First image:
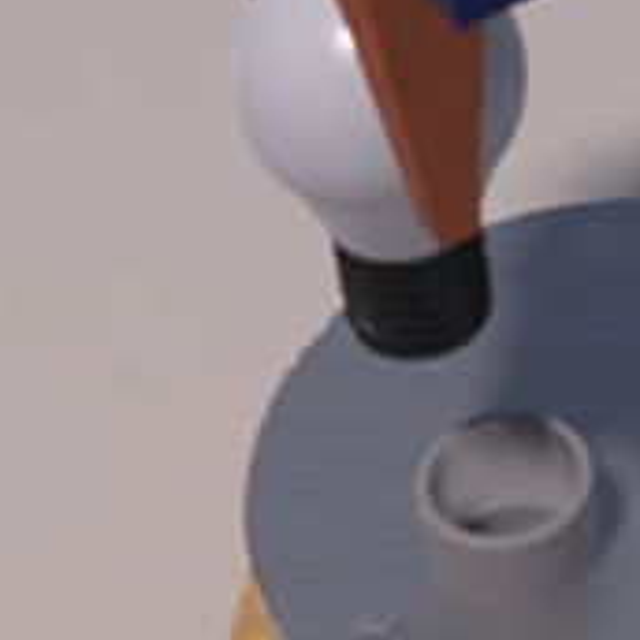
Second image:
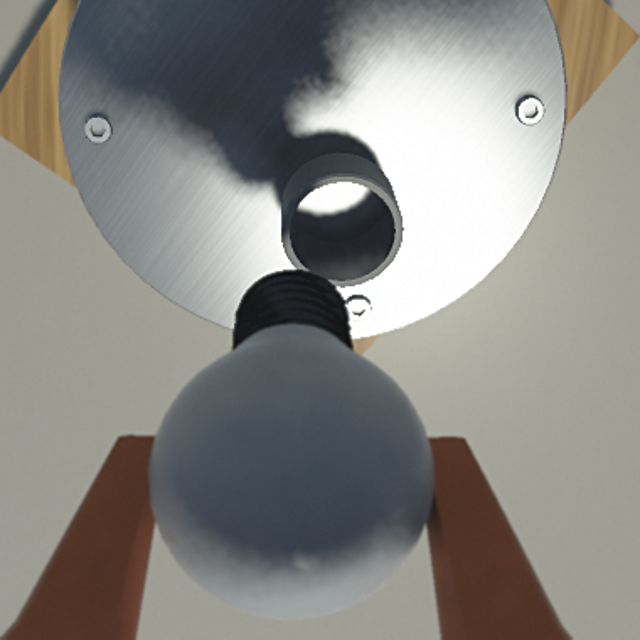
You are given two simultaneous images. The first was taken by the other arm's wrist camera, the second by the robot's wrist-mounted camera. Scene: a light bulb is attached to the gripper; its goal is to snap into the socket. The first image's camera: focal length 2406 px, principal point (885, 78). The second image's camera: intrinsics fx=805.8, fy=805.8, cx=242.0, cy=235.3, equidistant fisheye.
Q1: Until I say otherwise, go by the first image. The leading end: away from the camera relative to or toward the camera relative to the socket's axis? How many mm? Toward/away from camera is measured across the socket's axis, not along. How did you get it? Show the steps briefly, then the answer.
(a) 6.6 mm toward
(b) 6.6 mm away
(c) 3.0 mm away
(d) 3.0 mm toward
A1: The first image: leading end at (421, 311), socket at (504, 475)
The second image: leading end at (292, 318), socket at (342, 233)
Let g be the gap along the axis, d the offset away from the first image's camera, and s the offset to the right in the first image
s ≈ -6.5 mm
In the first image it looks 20.0 mm out along the axis: 0.64 g + 0.77 d + 0.01 s = 20.0
In the second image it looks 11.2 mm out along the axis: 0.39 g - 0.47 d - 0.79 s = 11.2
Solving: g = 23.5 mm, d = 6.6 mm
Final answer: b
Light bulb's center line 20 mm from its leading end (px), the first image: (399, 185)
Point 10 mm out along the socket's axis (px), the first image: (496, 420)
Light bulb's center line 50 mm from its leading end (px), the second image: (290, 571)
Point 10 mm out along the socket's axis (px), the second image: (346, 257)
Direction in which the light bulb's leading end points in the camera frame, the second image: [0.06, -0.39, 0.92]
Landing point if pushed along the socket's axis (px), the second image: (292, 252)
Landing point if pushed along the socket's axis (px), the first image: (443, 444)
